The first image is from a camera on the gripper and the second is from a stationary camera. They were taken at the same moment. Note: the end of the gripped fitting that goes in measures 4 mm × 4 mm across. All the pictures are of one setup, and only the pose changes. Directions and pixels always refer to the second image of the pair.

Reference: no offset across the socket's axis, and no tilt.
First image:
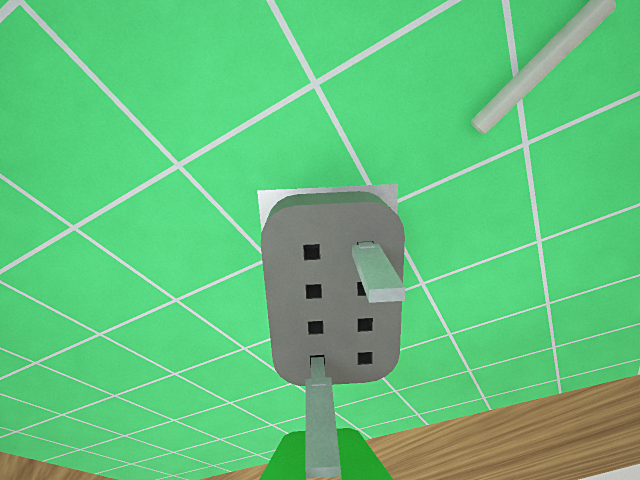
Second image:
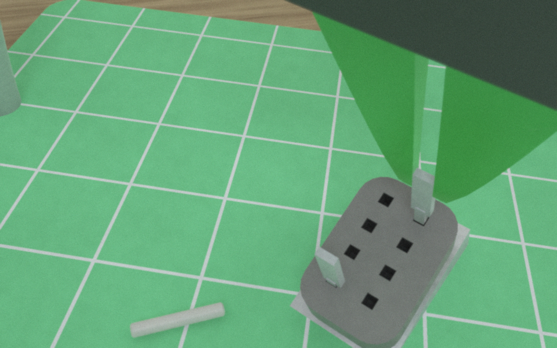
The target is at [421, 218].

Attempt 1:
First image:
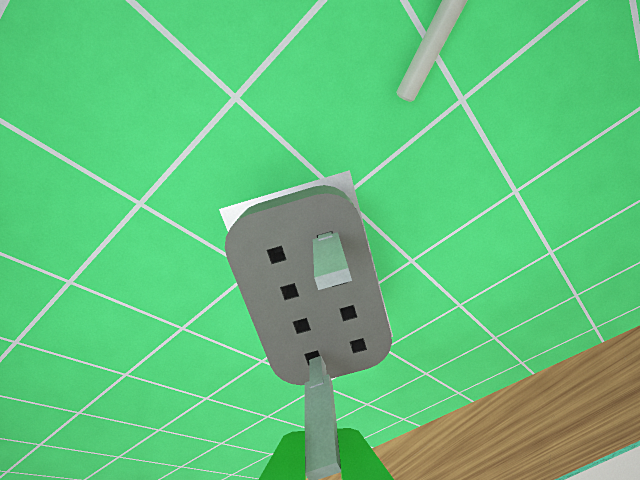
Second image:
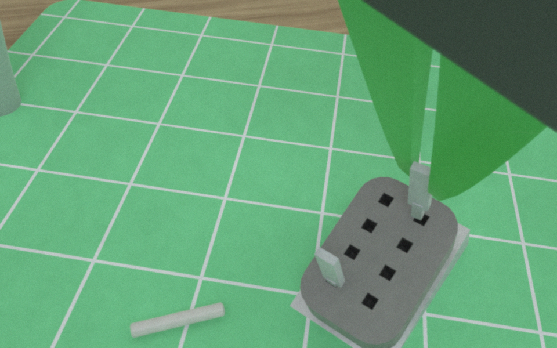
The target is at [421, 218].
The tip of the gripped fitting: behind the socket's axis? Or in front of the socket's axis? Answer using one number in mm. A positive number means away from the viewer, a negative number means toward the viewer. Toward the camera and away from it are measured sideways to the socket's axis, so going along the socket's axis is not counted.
+0.6
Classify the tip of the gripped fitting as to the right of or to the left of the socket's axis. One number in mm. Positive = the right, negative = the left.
-1.3
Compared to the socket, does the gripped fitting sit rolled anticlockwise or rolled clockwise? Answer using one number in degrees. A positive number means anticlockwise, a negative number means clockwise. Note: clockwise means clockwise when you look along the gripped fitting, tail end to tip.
+6
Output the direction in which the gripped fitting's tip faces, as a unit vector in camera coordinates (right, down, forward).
[0.17, 0.46, 0.87]

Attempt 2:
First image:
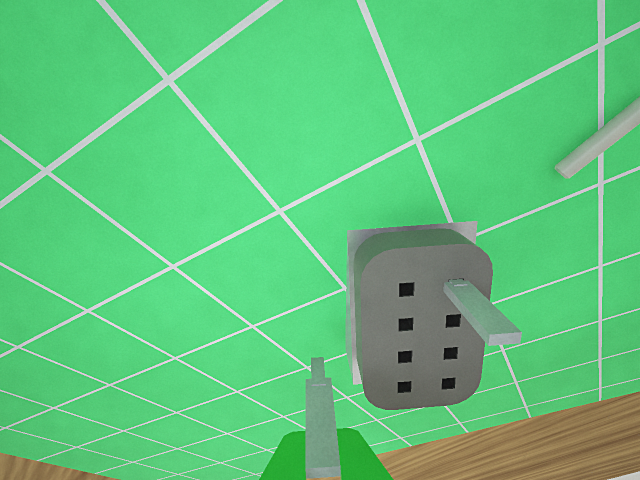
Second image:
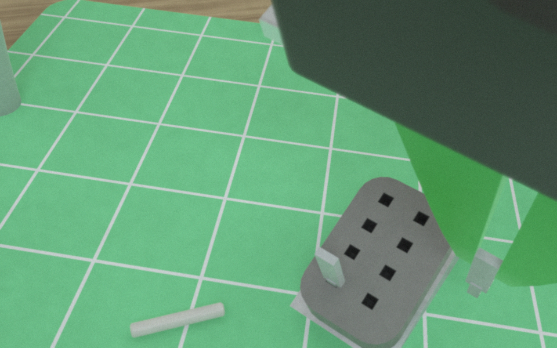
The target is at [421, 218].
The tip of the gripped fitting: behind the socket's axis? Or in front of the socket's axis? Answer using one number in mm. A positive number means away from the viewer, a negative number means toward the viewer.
-22.6
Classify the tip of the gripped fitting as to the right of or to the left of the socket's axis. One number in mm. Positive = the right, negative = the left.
+23.3
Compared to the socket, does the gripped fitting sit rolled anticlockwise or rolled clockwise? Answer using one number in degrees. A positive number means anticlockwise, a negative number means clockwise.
-1
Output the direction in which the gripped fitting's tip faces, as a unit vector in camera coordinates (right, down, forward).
[0.18, 0.44, 0.88]

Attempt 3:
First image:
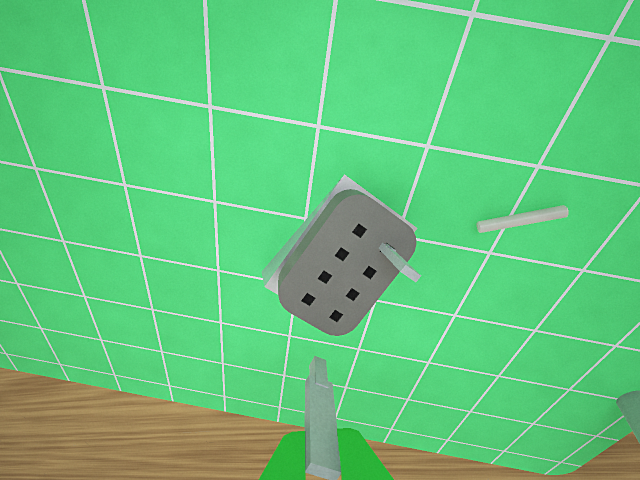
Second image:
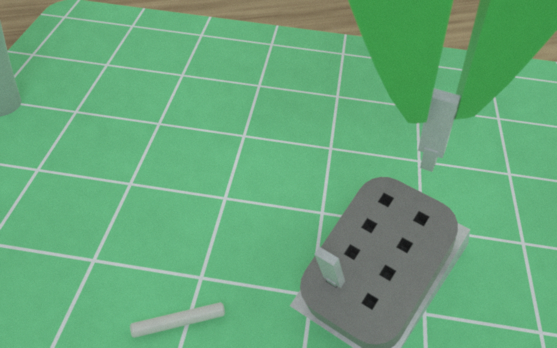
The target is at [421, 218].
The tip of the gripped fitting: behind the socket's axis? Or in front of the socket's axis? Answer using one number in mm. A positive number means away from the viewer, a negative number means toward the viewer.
+1.1
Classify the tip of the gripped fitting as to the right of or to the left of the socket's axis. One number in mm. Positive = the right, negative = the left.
+0.5
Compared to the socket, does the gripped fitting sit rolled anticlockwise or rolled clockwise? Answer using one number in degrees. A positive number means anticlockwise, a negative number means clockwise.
+10
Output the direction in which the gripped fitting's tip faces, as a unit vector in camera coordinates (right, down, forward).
[0.11, 0.48, 0.87]

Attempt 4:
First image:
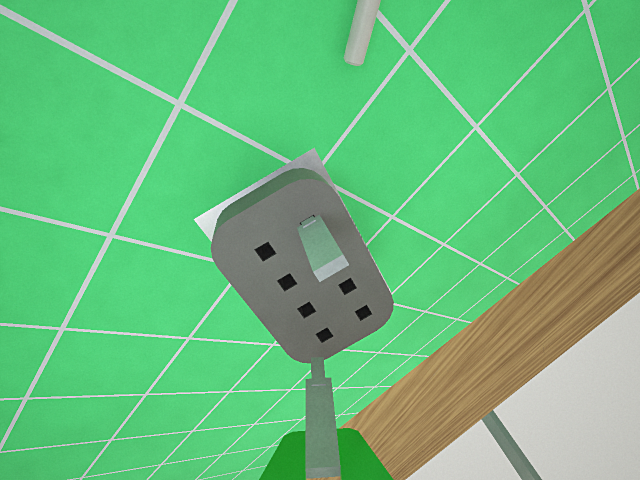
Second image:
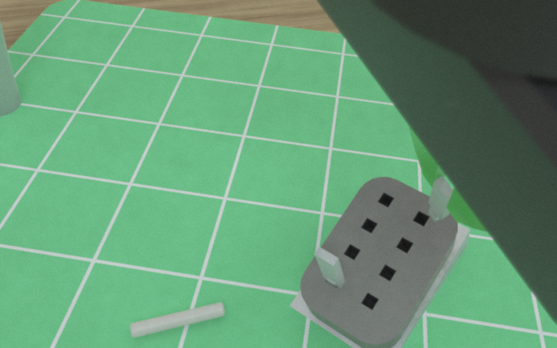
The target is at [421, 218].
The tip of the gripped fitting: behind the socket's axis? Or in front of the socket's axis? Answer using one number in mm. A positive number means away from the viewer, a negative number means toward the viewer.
-1.0
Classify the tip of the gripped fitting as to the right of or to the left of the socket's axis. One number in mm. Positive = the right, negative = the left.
+5.0
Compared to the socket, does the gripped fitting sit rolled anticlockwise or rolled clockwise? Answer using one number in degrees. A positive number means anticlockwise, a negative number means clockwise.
-27
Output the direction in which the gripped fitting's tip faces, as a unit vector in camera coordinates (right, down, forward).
[0.18, 0.29, 0.94]
